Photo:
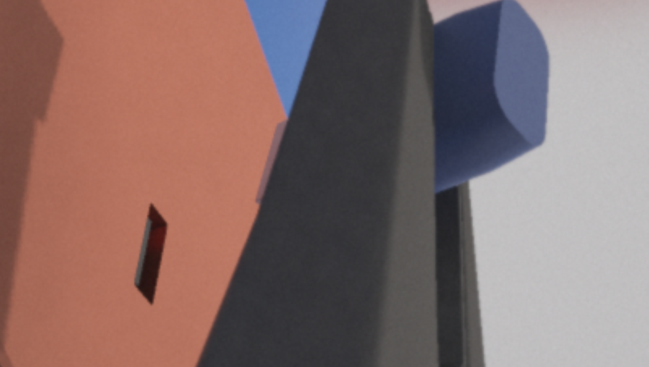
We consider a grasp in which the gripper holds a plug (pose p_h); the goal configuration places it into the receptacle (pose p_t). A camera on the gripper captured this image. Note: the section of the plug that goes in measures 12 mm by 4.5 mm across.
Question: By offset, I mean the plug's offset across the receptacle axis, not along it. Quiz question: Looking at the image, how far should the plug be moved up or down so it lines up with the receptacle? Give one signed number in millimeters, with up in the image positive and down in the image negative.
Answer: -6.3 mm
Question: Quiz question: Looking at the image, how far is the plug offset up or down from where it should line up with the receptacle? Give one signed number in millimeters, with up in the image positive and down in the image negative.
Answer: +6.3 mm
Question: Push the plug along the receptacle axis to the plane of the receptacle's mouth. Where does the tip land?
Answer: (121, 205)
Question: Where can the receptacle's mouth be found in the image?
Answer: (151, 253)
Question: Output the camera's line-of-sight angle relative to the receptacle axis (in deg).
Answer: 63°
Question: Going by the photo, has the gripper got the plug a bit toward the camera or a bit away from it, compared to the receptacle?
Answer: A bit toward the camera, 5.2 mm.
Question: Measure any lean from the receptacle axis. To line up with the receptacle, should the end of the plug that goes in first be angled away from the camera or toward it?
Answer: toward
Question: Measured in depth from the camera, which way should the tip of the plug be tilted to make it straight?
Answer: Toward the camera
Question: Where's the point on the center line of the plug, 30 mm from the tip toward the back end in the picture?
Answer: (494, 81)
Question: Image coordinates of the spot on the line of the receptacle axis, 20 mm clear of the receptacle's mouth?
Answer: (303, 222)
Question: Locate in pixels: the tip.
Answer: (277, 172)
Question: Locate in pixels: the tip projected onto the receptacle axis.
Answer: (302, 222)
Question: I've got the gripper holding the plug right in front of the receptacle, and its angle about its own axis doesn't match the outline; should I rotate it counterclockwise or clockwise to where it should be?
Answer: Rotate it 3° counterclockwise.
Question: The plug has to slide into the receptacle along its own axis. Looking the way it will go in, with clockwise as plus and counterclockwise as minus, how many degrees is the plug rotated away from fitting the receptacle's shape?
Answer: +3°
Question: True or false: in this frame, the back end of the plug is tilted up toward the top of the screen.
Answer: True
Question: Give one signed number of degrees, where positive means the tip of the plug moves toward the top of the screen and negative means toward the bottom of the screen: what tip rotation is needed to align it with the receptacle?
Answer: 8
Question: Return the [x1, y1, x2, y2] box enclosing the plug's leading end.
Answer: [253, 122, 300, 224]
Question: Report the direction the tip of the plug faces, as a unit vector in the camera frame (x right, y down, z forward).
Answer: [-0.80, 0.35, 0.48]
